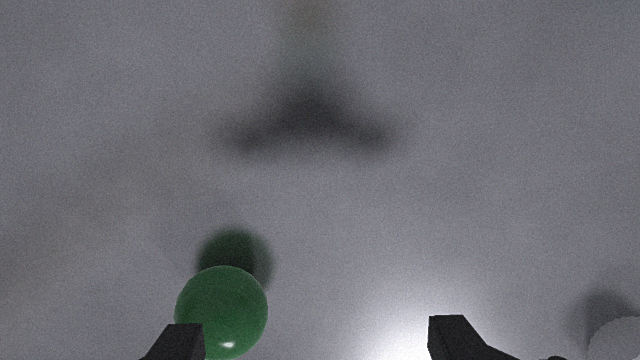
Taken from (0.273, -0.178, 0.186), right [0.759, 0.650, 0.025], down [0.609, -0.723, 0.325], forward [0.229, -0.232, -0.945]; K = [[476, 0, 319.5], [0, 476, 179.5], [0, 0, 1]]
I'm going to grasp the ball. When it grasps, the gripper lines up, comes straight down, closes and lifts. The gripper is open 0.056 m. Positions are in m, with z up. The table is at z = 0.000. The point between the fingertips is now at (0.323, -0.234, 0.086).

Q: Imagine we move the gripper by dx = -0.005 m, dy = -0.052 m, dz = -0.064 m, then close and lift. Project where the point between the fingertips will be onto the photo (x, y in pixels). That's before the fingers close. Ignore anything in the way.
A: (219, 311)

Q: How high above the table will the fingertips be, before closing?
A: 0.022 m

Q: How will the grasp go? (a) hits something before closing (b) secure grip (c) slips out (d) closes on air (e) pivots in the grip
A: b

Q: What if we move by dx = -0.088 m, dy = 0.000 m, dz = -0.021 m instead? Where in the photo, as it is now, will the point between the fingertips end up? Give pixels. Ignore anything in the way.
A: (48, 94)

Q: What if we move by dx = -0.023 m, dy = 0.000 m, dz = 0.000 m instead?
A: (242, 283)

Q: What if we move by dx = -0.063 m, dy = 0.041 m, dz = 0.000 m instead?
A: (209, 37)
